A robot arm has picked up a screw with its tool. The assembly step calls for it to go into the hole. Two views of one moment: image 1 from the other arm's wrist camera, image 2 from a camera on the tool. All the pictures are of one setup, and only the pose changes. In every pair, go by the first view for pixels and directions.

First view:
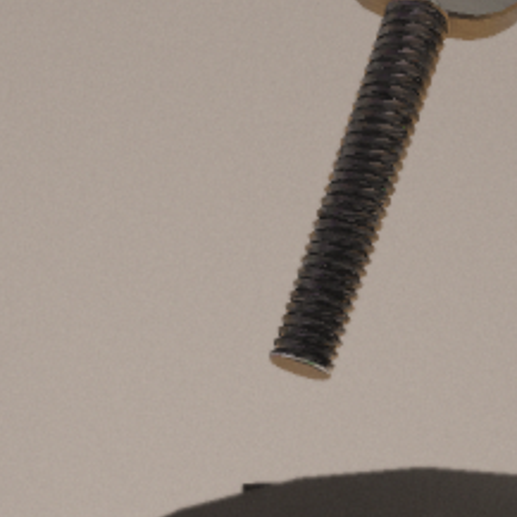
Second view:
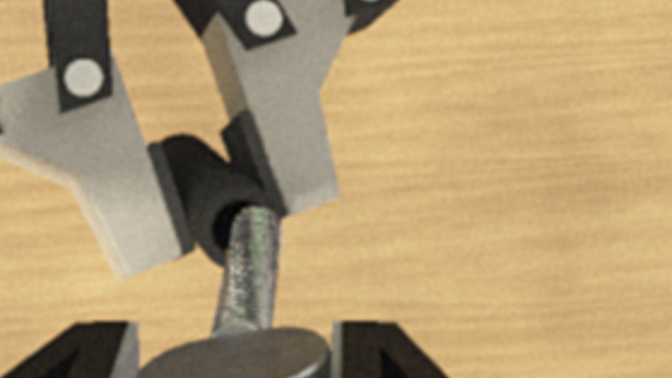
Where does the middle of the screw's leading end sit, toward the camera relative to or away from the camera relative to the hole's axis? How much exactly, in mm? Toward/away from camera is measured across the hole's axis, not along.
toward, 2.3 mm
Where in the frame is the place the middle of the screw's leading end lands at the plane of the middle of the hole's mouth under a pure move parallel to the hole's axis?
(298, 483)

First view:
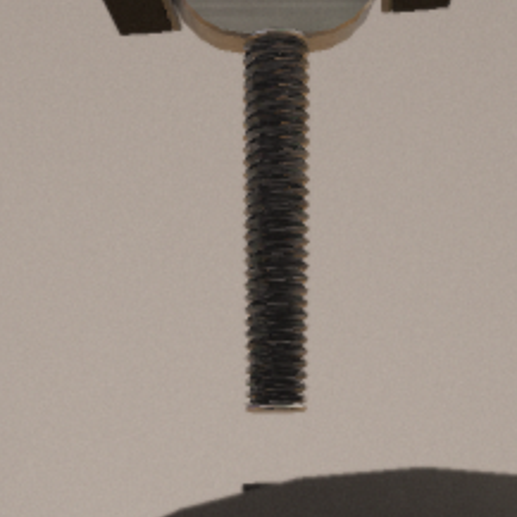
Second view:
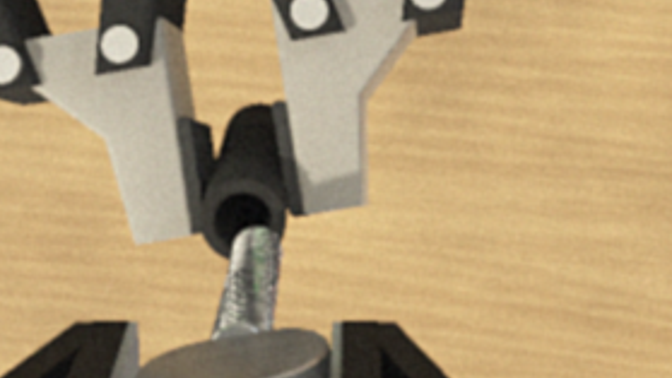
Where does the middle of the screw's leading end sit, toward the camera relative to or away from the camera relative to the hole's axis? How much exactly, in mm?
away, 1.4 mm
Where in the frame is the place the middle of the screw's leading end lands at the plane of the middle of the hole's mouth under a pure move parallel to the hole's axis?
(276, 485)

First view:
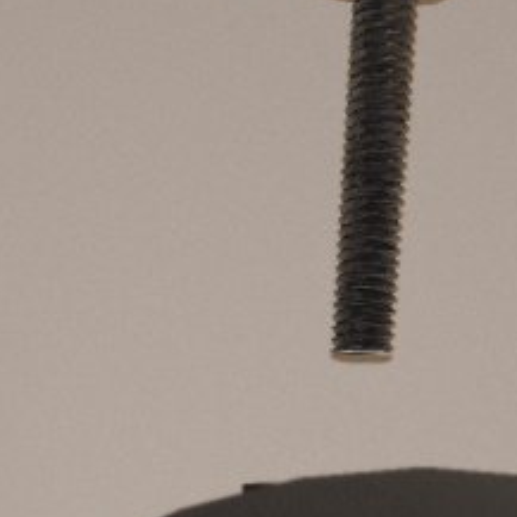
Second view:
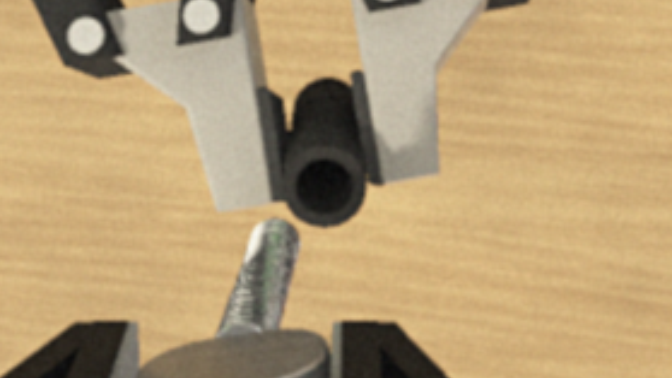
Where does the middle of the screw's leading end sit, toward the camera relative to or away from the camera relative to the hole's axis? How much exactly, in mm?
away, 2.6 mm
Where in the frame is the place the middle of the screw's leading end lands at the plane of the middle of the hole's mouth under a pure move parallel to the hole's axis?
(360, 485)

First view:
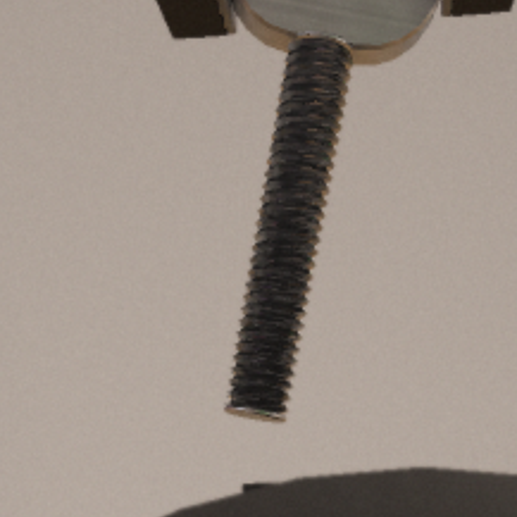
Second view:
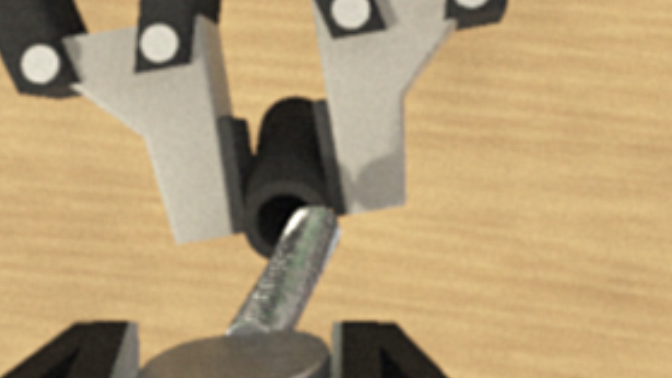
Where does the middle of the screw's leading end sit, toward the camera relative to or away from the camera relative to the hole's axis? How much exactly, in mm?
toward, 1.1 mm
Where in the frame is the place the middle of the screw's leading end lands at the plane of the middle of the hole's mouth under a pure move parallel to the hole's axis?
(254, 484)
